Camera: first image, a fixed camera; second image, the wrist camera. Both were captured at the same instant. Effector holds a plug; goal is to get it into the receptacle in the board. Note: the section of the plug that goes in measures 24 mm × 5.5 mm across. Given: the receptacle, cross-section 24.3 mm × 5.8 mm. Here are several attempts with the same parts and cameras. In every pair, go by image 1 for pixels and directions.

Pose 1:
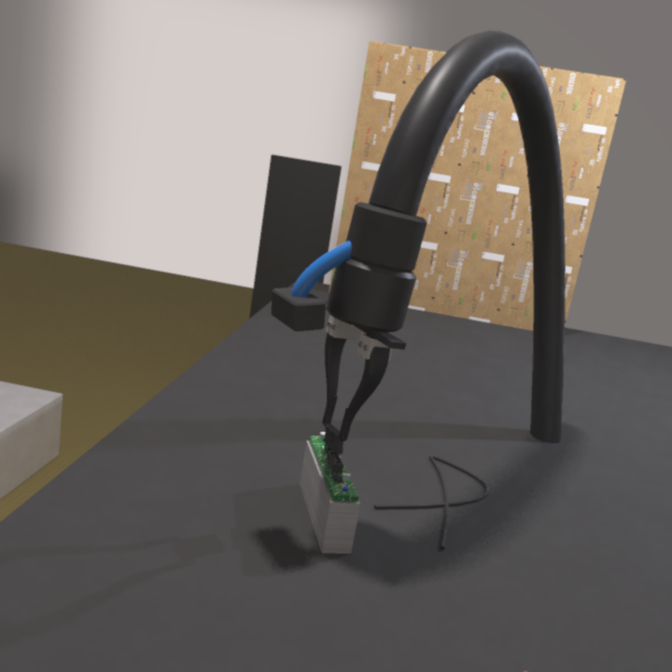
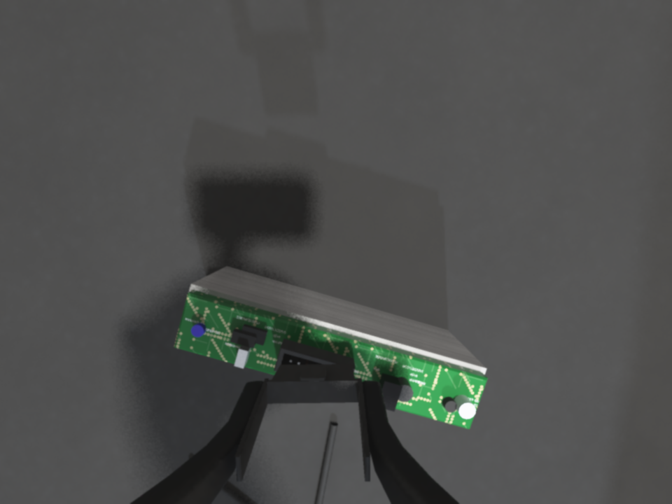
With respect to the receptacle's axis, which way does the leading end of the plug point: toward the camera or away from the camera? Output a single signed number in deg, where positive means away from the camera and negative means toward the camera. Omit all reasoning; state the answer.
5
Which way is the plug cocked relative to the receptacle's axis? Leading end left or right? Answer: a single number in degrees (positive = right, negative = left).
8
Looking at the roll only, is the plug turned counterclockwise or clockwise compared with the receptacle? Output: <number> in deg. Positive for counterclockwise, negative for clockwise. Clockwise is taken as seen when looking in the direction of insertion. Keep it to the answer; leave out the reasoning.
17
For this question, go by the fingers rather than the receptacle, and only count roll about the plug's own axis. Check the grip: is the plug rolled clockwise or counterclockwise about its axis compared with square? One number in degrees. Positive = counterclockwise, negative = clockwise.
0
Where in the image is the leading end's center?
(333, 448)
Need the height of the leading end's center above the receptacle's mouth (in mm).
8

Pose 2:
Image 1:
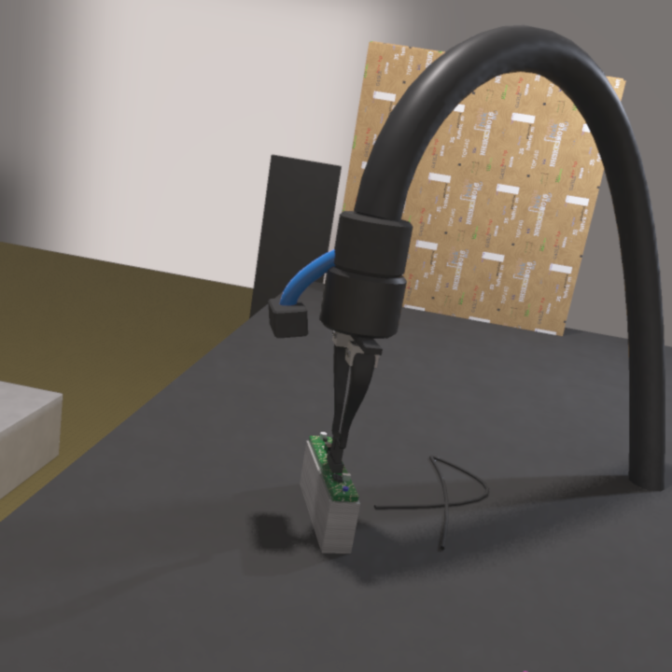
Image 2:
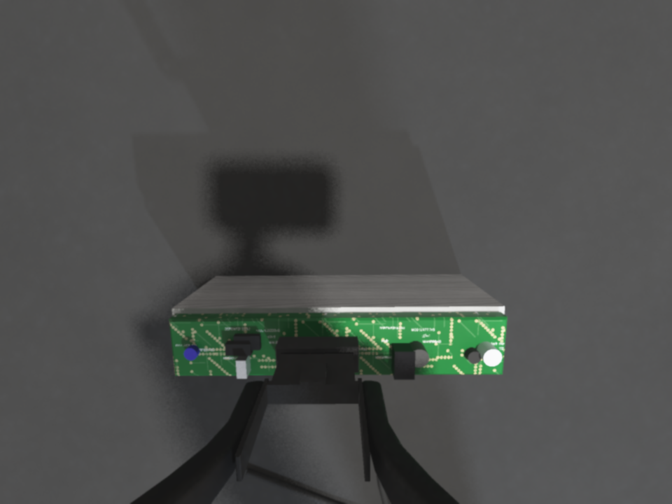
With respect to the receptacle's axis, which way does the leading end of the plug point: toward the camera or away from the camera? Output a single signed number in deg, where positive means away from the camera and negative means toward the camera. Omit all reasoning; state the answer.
0
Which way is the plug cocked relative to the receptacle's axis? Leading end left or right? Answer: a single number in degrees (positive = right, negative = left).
0
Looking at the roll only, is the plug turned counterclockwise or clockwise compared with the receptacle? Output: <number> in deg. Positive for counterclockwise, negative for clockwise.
0
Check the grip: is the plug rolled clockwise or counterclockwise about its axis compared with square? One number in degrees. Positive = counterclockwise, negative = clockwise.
0
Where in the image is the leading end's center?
(335, 457)
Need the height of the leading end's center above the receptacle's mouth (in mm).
0

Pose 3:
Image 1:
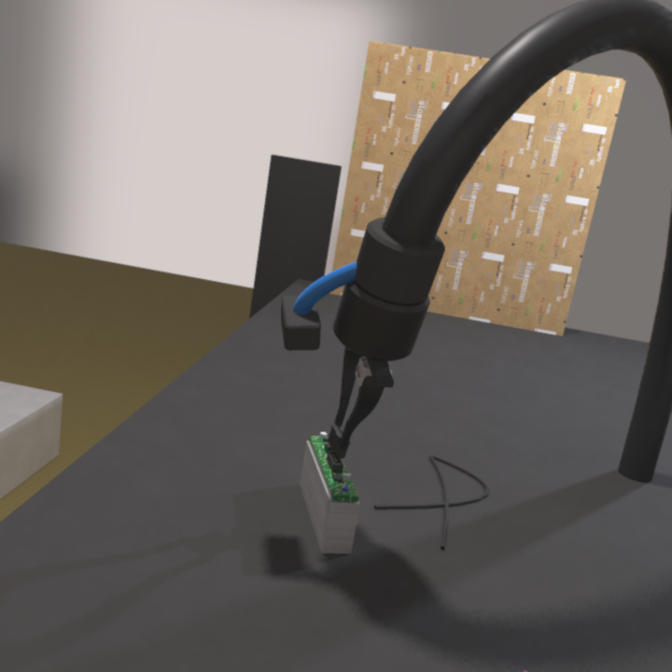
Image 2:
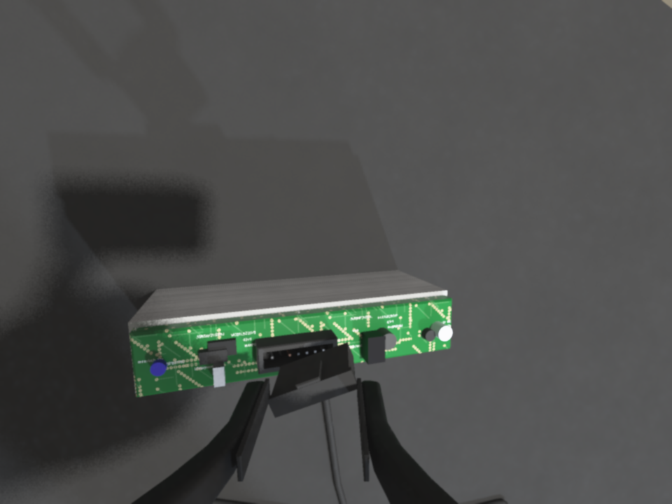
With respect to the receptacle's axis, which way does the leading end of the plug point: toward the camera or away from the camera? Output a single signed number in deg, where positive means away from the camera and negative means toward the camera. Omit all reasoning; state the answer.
16
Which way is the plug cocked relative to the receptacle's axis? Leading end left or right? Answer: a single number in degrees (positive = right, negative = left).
-7
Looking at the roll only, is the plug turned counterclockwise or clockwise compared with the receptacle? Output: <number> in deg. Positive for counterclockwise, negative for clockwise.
21
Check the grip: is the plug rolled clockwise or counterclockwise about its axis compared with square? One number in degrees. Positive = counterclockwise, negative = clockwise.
21
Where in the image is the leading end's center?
(335, 449)
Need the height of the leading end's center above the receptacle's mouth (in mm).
5

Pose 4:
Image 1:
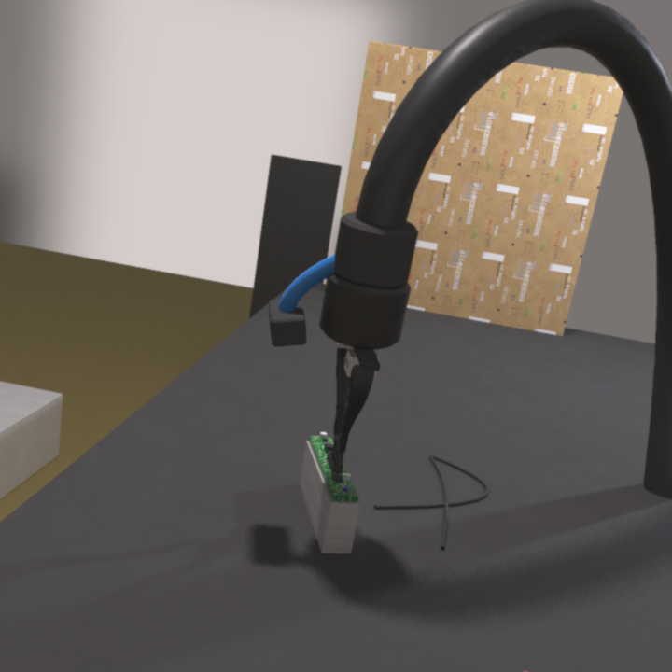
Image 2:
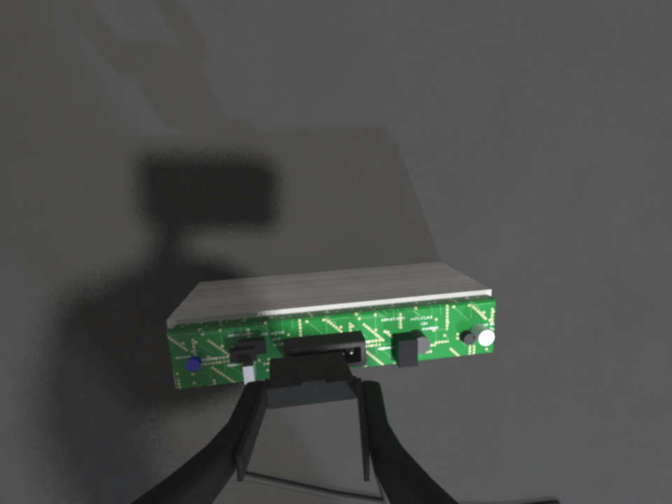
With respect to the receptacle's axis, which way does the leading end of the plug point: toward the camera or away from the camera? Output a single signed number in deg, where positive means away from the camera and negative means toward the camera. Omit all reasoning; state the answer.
-2
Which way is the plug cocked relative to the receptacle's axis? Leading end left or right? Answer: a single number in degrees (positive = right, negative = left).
3
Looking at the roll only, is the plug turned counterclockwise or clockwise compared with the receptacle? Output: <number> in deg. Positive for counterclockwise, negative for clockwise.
-2
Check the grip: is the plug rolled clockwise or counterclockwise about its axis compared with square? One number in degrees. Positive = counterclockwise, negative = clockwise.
0
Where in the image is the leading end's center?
(337, 459)
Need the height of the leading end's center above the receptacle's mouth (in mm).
2
